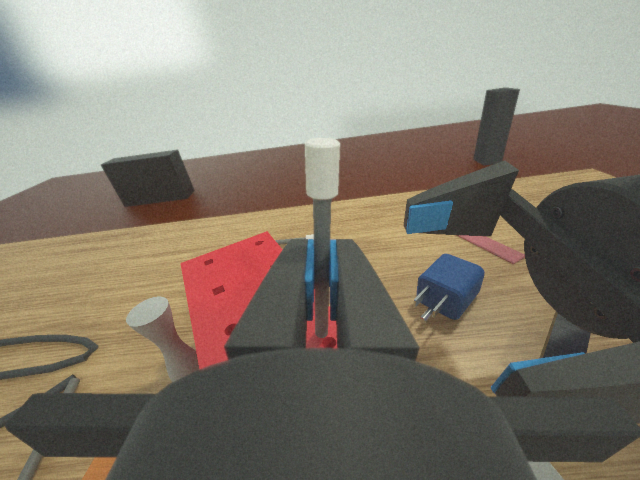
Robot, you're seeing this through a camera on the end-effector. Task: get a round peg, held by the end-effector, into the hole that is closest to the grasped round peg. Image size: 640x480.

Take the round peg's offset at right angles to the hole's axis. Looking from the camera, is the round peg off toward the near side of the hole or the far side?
Far side

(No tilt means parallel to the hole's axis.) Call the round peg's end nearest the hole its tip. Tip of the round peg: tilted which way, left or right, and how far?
7° to the left

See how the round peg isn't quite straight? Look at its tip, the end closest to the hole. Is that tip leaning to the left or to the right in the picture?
Left

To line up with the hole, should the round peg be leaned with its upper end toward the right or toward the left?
Its upper end should be leaned toward the left.

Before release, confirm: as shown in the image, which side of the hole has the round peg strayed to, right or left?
Left
